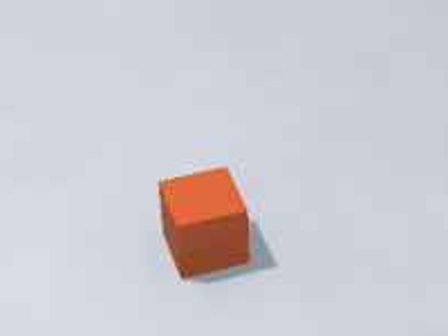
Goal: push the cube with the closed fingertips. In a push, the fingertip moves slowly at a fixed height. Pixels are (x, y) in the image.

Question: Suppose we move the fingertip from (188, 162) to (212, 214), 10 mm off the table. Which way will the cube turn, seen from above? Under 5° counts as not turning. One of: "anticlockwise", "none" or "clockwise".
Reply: clockwise
